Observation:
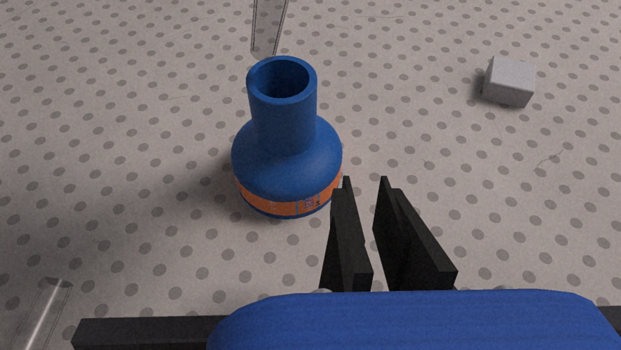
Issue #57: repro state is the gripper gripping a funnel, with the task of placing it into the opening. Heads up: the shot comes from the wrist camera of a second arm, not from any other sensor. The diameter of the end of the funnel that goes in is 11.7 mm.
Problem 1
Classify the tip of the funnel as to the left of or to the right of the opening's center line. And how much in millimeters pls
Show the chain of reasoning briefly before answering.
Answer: Tip at (263, 51), opening at (281, 78)
Gap along the axis ≈ 11.7 mm
Pushed straight in, it lands at (266, 75)
Its miss has a component of 15.1 px to the left
Scale that way ≈ 2.61 px/mm
Offset = 15.1 / 2.61 = 5.8 mm
So: left, 5.8 mm
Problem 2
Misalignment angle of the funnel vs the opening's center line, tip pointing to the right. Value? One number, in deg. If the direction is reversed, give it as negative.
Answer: -10
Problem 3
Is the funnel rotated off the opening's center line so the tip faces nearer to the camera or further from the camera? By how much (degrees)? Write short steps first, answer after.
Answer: If it were straight, the funnel would be seen about 52° from end-on
It's seen about 39° from end-on
Its upper end leans 52 - 39 = 13° nearer to the camera, so its tip points further from the camera
So: further, 13 deg
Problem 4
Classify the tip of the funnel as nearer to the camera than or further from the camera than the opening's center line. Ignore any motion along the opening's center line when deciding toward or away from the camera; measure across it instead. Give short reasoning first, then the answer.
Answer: Tip at (263, 51), opening at (281, 78)
Gap along the axis ≈ 11.7 mm
Pushed straight in, it lands at (266, 75)
Its miss has a component of 3.4 px further from the camera
Scale that way ≈ 1.78 px/mm
Offset = 3.4 / 1.78 = 1.9 mm
So: further
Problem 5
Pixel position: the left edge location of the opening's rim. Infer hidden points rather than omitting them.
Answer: (253, 80)
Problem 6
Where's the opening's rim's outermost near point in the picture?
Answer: (283, 98)
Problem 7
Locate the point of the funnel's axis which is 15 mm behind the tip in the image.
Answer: (268, 21)
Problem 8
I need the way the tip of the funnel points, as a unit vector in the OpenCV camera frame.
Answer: [-0.21, 0.37, 0.91]
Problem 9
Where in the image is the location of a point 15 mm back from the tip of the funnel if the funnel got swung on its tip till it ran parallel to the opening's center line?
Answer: (259, 13)
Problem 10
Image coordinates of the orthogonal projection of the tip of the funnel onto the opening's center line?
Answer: (279, 53)
